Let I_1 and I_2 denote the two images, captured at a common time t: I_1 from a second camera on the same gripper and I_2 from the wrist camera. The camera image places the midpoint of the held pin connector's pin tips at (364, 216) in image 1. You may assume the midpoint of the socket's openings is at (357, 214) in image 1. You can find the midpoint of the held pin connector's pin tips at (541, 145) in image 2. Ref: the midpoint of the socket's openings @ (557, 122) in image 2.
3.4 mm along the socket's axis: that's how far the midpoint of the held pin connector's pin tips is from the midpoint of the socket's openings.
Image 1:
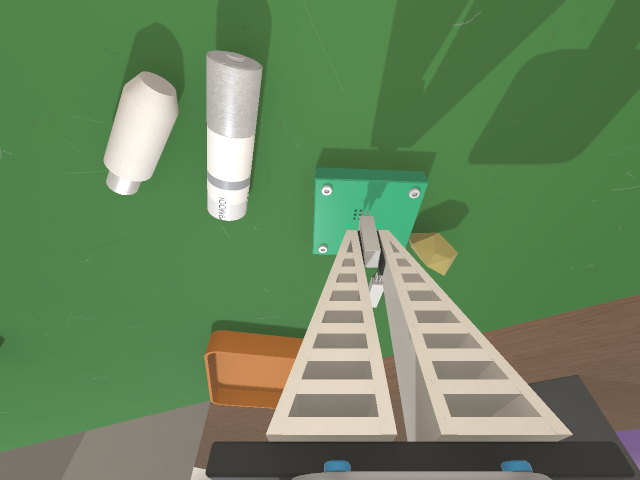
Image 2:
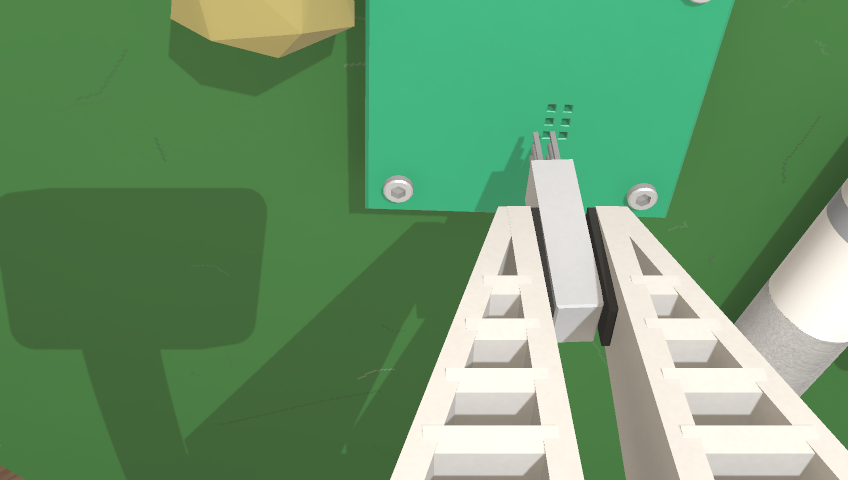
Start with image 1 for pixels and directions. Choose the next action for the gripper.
Tilt the held pin connector's back end 8° away from the viewer, pivoting on its tip. Turn it 2° clockwise, as seen from its back end. Shift the held pin connector 3.0 mm to the left and 1.3 mm away from the viewer. Then guide it straight in.
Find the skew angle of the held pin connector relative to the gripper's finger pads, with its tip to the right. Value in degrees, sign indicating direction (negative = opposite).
+2
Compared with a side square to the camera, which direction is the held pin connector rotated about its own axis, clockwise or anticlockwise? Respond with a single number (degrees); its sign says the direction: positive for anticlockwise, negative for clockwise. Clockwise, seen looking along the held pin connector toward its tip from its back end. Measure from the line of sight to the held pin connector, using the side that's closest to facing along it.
-13
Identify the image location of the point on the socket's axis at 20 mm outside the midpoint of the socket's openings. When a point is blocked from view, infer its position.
(362, 242)
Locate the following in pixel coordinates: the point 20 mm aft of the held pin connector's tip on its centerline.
(368, 240)
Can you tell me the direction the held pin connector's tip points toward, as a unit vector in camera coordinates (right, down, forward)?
[0.04, -0.58, 0.82]
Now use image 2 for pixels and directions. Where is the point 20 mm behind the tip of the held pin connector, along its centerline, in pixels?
(561, 247)
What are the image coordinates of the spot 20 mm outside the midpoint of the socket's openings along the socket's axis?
(574, 207)
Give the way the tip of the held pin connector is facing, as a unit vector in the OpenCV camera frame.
[-0.04, -0.77, 0.63]
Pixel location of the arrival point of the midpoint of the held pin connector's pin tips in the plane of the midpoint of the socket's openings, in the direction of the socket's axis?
(539, 132)
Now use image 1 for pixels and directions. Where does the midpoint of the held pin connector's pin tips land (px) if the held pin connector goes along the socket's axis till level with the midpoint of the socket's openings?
(363, 211)
